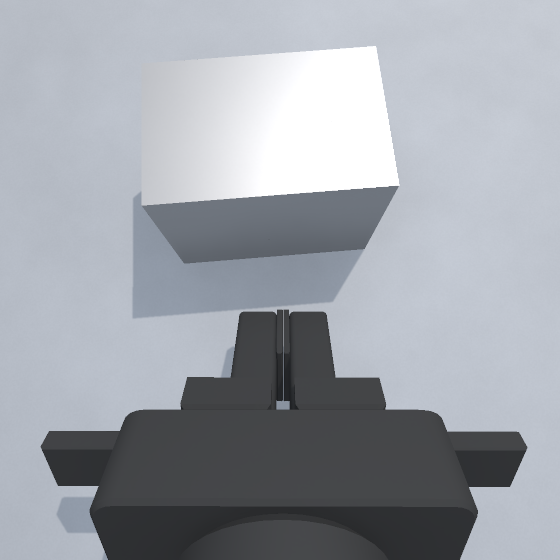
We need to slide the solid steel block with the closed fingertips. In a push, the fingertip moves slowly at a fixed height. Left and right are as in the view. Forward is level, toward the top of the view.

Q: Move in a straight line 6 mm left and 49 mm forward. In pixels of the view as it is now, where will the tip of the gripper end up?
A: (269, 214)

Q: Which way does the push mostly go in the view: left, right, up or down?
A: up

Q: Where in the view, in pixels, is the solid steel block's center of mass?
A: (267, 168)

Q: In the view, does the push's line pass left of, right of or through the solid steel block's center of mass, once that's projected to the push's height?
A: Through it

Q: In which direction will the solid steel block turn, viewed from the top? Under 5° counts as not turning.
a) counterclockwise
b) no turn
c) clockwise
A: b
